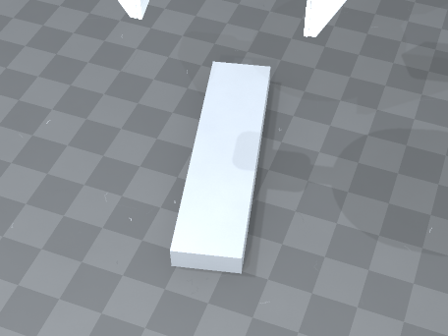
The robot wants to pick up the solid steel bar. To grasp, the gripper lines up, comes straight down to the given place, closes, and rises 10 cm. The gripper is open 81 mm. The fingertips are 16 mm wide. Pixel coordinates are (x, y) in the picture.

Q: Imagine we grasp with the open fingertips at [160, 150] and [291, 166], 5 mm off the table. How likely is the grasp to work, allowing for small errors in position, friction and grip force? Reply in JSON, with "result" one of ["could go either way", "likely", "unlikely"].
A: {"result": "likely"}
